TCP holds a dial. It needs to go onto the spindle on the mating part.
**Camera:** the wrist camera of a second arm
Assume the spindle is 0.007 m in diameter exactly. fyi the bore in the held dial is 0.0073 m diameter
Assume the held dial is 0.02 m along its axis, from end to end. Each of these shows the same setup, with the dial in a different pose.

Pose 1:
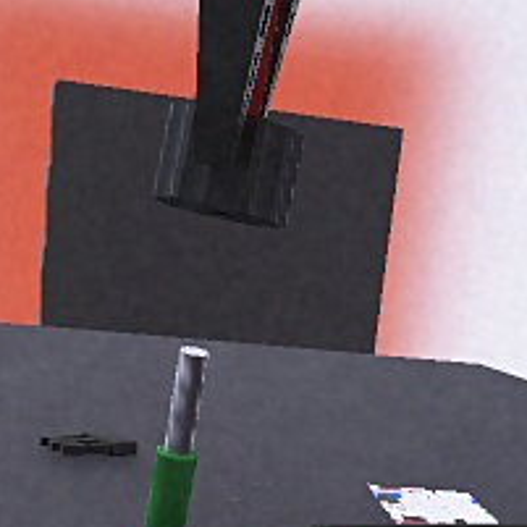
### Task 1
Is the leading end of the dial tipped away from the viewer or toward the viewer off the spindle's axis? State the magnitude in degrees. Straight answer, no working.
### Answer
14° toward
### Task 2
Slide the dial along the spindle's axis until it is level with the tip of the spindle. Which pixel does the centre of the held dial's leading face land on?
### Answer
(194, 351)
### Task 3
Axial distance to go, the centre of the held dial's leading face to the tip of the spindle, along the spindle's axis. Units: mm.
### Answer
33.6 mm

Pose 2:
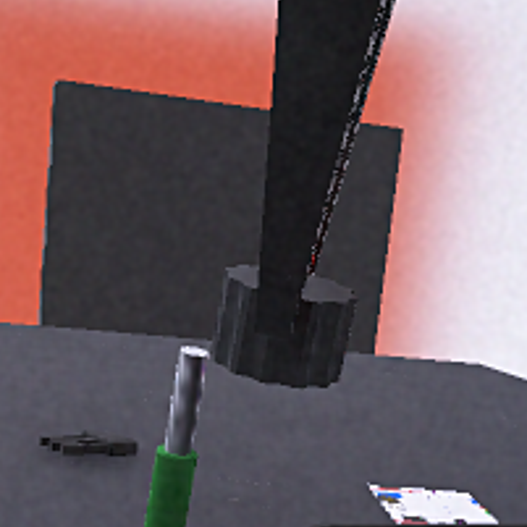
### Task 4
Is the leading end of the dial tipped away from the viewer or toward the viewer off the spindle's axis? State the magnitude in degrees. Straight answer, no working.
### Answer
0°
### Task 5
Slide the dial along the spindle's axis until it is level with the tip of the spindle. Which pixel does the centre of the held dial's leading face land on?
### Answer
(274, 369)
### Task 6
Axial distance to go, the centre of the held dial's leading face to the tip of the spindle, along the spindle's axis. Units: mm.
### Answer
0.9 mm

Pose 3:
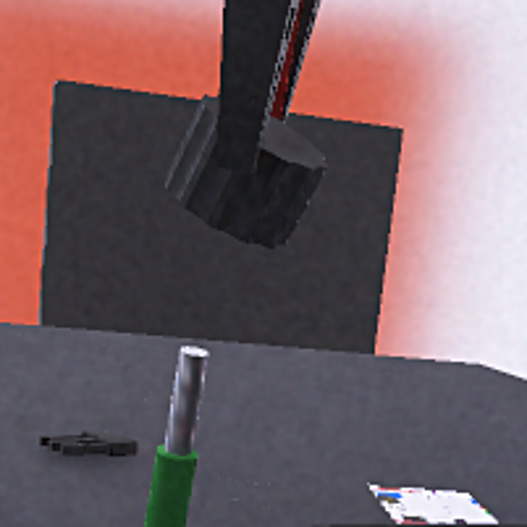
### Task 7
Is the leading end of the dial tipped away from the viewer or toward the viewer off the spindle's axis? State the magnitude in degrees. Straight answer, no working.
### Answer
9° away
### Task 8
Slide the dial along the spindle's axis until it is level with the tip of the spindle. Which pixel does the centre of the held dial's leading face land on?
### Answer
(202, 350)
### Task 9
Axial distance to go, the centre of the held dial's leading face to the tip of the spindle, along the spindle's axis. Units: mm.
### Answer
34.1 mm

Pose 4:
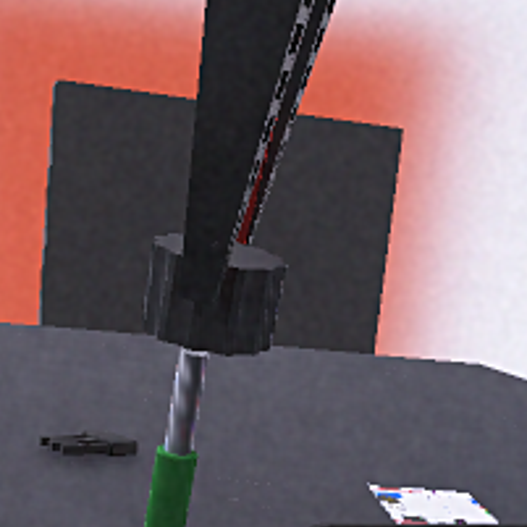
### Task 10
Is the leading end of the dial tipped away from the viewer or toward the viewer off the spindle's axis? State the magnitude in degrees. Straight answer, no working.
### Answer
0°
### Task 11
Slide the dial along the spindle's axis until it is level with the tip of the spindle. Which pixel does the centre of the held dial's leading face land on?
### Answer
(202, 352)
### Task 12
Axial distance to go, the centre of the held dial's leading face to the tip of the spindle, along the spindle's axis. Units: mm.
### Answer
4.5 mm

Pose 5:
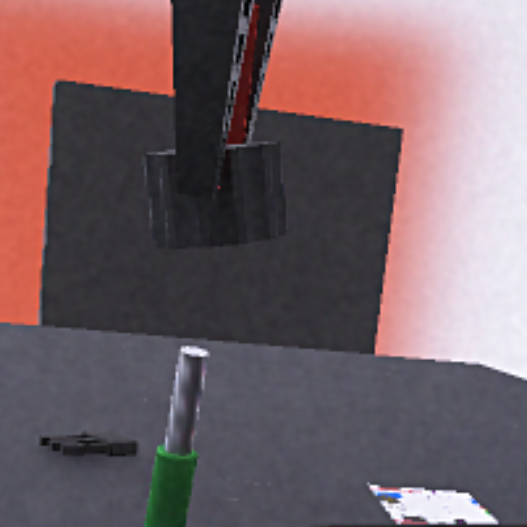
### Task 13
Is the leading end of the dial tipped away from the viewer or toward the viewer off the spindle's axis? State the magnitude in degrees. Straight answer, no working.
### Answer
5° toward
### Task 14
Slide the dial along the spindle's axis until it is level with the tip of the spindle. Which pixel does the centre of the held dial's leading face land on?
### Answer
(201, 352)
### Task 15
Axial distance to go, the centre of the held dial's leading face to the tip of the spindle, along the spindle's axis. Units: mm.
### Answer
27.7 mm

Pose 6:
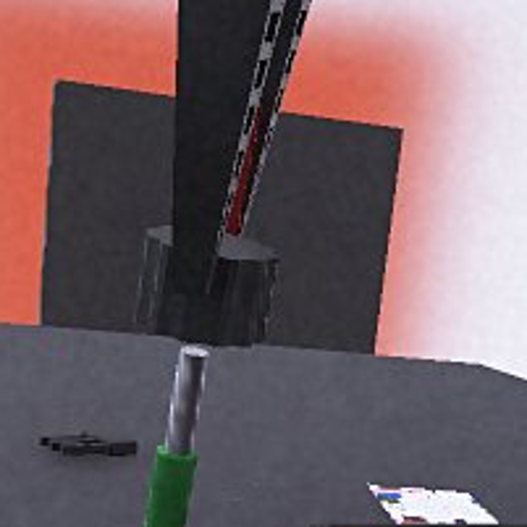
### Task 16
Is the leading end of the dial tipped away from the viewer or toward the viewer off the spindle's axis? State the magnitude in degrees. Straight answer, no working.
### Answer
0°
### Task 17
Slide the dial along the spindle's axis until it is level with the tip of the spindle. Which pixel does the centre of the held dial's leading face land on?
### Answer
(194, 351)
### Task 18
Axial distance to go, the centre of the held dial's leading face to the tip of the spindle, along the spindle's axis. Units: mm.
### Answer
6.1 mm

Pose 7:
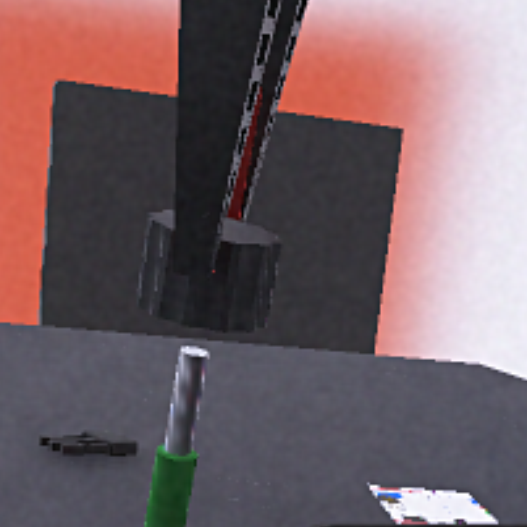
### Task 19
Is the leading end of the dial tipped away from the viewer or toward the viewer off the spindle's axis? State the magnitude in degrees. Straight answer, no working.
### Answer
0°
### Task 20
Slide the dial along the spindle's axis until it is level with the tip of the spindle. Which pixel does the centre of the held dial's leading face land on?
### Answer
(194, 351)
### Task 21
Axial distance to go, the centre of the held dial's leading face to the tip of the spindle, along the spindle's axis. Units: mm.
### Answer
9.8 mm

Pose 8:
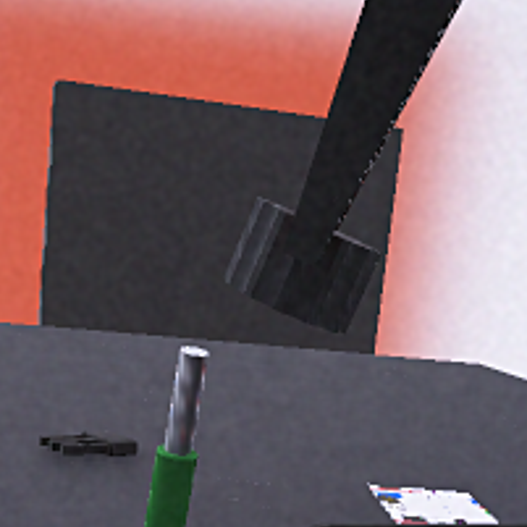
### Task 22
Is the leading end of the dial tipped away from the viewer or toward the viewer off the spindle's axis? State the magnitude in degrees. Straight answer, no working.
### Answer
6° toward
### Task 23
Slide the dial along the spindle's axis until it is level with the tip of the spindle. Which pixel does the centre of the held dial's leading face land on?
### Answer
(272, 365)
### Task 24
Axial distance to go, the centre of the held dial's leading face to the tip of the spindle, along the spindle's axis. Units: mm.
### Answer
15.1 mm
